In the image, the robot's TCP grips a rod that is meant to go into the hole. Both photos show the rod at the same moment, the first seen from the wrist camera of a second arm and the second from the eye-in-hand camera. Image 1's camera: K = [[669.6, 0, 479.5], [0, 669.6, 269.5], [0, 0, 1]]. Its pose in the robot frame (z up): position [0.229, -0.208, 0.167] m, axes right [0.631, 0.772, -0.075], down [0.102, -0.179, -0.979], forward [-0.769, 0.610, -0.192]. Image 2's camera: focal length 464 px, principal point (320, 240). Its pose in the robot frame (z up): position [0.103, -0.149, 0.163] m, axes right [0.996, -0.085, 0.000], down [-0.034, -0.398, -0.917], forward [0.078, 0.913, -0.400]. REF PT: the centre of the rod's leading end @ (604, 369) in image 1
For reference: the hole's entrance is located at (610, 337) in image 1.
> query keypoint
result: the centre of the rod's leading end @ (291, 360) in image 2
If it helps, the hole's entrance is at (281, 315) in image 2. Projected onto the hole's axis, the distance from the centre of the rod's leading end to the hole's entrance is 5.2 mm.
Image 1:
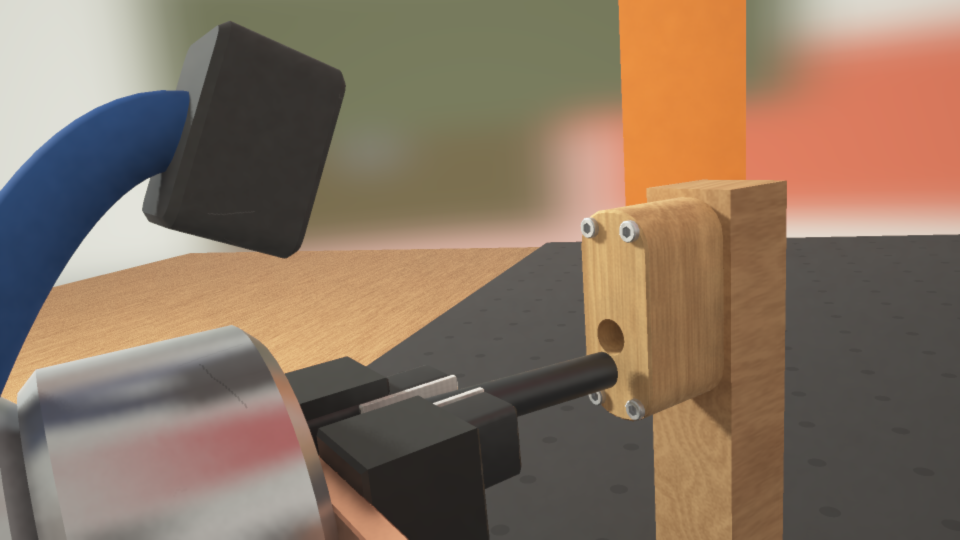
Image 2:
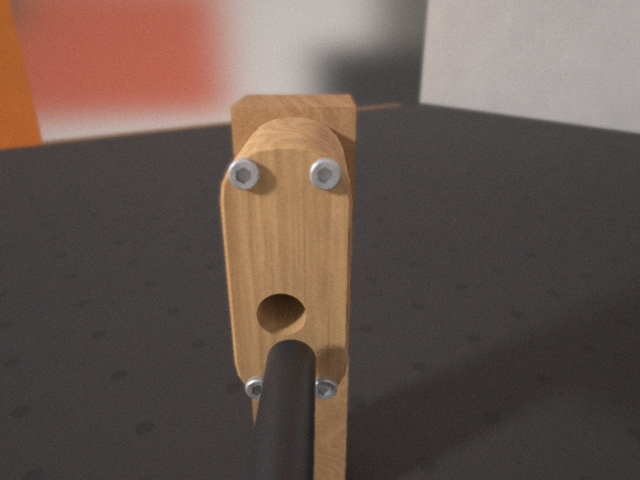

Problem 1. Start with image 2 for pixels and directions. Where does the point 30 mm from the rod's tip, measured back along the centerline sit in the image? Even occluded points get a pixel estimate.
(280, 474)
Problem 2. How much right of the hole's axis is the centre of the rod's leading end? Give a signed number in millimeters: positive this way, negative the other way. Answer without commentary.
3
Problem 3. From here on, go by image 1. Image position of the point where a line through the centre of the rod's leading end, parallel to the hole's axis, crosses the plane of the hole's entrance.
(617, 365)
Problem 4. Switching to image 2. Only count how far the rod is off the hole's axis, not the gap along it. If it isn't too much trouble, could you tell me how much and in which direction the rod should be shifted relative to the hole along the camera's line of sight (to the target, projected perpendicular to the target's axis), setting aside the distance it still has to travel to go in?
8 mm toward the camera
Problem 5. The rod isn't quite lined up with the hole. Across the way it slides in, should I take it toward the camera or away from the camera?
toward
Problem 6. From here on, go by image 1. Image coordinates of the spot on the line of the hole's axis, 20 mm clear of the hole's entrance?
(559, 353)
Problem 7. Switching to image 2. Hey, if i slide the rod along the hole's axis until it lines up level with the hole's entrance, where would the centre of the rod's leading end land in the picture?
(292, 345)
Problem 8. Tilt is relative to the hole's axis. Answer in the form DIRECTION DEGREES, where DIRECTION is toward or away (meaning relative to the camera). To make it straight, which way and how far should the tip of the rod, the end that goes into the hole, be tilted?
toward 2
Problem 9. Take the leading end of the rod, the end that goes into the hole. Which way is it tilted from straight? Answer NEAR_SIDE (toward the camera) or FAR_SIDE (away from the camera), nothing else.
FAR_SIDE
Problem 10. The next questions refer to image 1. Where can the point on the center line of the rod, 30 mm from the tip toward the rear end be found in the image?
(523, 393)
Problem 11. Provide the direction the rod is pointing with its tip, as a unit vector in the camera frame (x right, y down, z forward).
[0.83, -0.13, 0.55]
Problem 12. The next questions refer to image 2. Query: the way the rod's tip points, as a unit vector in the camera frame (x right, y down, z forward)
[0.00, -0.36, 0.93]
